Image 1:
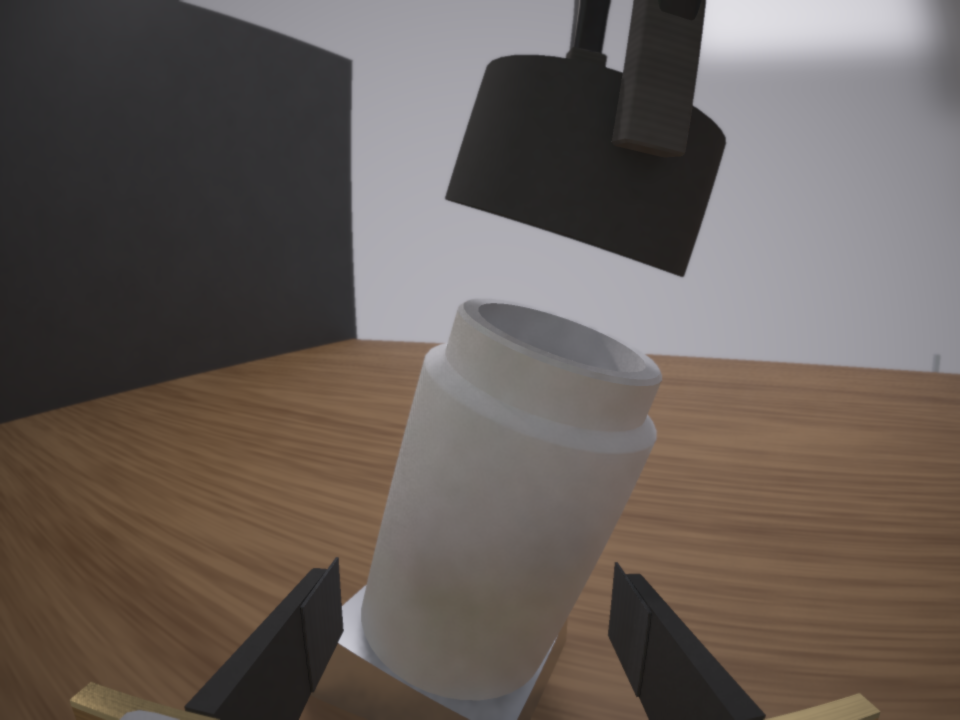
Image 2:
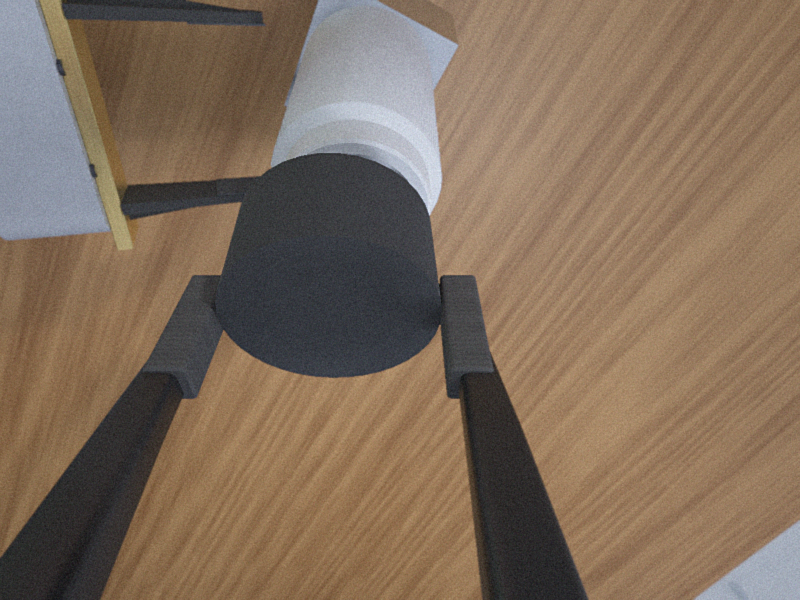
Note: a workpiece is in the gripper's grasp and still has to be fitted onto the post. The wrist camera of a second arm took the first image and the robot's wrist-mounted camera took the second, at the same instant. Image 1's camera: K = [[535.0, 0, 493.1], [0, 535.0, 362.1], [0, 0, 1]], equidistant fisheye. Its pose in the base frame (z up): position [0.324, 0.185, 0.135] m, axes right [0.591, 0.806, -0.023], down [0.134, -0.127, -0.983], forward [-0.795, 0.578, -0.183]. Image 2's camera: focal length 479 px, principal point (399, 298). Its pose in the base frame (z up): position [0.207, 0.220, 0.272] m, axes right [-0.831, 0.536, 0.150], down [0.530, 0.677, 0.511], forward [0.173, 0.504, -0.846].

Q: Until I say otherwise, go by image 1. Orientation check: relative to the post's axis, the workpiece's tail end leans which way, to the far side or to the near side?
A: Far side

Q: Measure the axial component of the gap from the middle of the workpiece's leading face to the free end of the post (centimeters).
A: 2.25 cm

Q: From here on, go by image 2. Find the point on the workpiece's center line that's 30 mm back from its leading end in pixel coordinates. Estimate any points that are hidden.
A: (331, 315)

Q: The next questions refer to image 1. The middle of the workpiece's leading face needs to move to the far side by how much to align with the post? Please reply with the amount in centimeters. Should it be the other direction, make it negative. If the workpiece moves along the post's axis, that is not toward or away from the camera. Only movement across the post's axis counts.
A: 0.50

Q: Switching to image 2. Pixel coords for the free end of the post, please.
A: (354, 209)

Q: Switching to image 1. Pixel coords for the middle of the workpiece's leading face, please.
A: (564, 236)

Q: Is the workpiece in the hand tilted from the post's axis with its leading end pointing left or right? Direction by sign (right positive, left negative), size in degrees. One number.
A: 0

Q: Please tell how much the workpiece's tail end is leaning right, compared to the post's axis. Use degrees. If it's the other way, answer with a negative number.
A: 0

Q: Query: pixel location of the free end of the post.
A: (563, 334)

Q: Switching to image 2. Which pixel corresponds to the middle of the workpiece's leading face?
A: (337, 235)

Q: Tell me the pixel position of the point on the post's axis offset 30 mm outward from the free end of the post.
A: (348, 273)

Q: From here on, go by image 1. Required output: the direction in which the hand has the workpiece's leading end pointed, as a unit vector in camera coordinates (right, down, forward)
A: [-0.29, 0.92, 0.26]

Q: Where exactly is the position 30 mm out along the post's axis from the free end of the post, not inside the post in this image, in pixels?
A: (604, 215)

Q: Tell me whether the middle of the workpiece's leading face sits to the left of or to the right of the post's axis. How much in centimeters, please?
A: Left, 0.69 cm

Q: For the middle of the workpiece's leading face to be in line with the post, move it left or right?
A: Right

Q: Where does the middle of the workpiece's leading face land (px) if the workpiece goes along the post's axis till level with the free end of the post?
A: (533, 329)

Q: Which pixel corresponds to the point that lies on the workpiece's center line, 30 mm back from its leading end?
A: (604, 112)

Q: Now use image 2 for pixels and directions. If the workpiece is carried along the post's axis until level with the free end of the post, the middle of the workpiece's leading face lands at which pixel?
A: (342, 189)

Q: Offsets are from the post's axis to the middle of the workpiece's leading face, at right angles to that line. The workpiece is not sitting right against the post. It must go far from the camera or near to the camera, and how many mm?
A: Far from the camera, by 7.3 mm.

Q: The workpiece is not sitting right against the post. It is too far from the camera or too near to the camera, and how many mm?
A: Too near to the camera, by 7.3 mm.

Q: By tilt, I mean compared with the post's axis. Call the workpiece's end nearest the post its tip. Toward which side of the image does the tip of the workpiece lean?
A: Left
